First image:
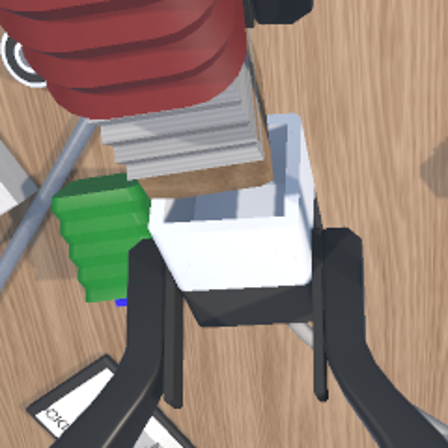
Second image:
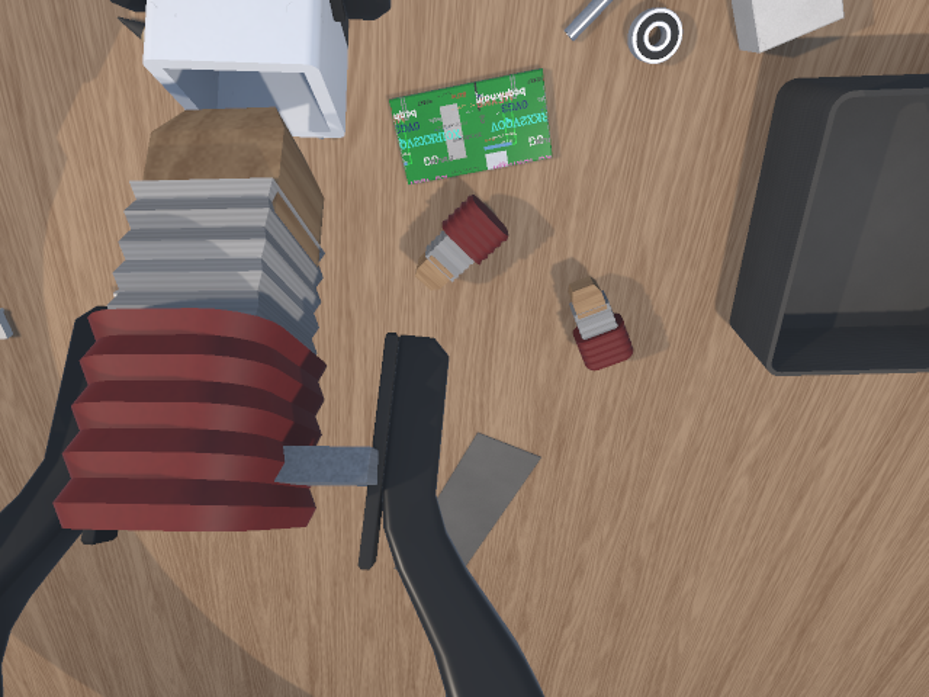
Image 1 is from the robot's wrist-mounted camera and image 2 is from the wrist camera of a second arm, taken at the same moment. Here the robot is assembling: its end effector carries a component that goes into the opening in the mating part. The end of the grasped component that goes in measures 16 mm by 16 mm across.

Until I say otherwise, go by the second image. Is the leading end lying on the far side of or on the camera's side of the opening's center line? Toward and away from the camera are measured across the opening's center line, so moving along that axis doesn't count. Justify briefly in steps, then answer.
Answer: The second image: leading end at (249, 136), opening at (255, 103)
The first image: leading end at (216, 155), opening at (226, 172)
Let g be the gap along the axis, d the offset away from the second image's camera, and s the offset to the right in the second image
s ≈ -0.6 mm
In the second image it looks 4.1 mm out along the axis: 0.91 g + 0.41 d = 4.1
In the first image it looks -0.6 mm across the axis (right is positive): 0.59 d - 0.8 s = -0.6
Solving: g = 5.3 mm, d = -1.8 mm
So: camera's side

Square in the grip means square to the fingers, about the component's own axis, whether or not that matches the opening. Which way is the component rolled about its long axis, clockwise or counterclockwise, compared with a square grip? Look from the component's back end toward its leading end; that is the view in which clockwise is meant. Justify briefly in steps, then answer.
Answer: Across its leading end, its midline runs from (207, 137) to (291, 134)
Square in the fingers, that would run from (205, 134) to (292, 137)
So it's rolled about 6° counterclockwise
So: counterclockwise

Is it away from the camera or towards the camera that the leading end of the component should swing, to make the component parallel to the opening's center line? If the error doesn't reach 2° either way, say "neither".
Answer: towards

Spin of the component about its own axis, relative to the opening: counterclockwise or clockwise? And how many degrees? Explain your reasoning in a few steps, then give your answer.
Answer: Across its leading end, its midline runs from (207, 137) to (291, 134)
Matched to the opening, that would run from (205, 134) to (292, 137)
So it's rolled about 6° counterclockwise
So: counterclockwise, 6°

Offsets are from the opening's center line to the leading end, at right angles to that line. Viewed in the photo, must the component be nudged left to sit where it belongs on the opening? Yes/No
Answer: No

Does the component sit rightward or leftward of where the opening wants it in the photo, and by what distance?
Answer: Leftward, 0.6 mm

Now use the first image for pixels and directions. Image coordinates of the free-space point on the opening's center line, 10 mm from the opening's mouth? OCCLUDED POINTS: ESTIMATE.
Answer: (208, 116)

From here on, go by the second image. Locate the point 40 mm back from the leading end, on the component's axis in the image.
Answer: (211, 444)

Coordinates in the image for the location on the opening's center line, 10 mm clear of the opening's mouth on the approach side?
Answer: (252, 176)

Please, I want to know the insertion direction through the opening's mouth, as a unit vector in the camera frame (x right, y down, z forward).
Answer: [0.02, -1.00, 0.07]

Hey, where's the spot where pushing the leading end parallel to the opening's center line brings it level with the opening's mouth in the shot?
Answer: (251, 96)

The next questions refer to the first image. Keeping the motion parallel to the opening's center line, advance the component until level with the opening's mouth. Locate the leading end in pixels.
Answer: (226, 182)
